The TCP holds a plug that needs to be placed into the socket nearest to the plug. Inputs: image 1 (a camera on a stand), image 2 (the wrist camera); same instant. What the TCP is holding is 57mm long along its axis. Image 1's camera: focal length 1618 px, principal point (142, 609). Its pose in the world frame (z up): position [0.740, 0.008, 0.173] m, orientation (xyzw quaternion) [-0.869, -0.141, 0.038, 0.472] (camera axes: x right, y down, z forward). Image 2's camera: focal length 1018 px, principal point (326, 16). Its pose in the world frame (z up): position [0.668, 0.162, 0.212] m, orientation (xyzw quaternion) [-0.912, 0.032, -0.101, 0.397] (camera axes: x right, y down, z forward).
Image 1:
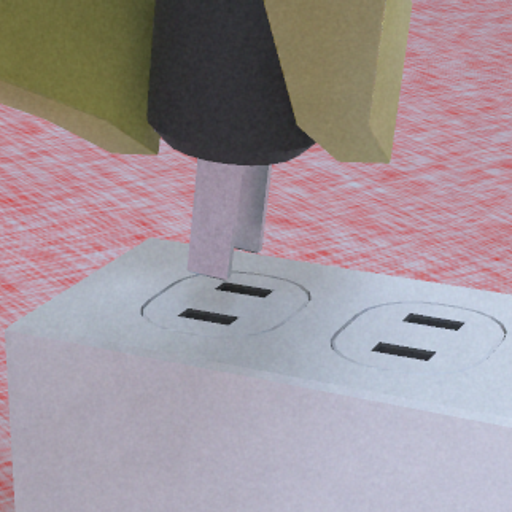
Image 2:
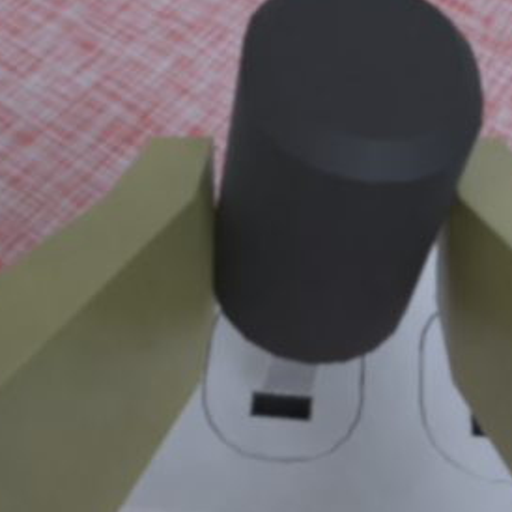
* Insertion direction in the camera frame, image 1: [0.01, 0.86, 0.52]
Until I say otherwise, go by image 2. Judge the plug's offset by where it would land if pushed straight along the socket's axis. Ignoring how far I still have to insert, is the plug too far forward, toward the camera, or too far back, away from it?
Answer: It's too far forward.
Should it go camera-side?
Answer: No.
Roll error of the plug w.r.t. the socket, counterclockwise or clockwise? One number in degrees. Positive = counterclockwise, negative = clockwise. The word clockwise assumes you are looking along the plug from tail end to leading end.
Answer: 3
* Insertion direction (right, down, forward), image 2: [-0.07, 0.74, 0.67]
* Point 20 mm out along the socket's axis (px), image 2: (292, 284)
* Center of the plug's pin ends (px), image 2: (287, 344)
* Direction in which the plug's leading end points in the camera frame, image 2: [-0.17, 0.73, 0.66]
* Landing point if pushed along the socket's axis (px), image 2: (285, 369)
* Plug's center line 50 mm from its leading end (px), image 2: (354, 100)
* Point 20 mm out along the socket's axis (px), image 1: (228, 171)
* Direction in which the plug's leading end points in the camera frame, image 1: [-0.07, 0.83, 0.55]
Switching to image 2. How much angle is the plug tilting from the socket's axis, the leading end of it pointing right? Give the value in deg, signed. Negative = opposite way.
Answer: -5
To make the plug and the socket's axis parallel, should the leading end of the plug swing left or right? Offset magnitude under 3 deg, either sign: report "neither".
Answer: Right
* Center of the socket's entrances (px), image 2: (285, 363)
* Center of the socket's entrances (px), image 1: (226, 303)
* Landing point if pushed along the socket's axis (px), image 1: (224, 304)
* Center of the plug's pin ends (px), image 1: (224, 262)
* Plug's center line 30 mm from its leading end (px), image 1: (247, 56)
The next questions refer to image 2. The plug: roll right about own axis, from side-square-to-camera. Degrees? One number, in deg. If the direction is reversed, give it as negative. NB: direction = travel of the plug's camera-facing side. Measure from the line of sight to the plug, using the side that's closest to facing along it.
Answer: 12
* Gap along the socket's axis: 6.7 mm
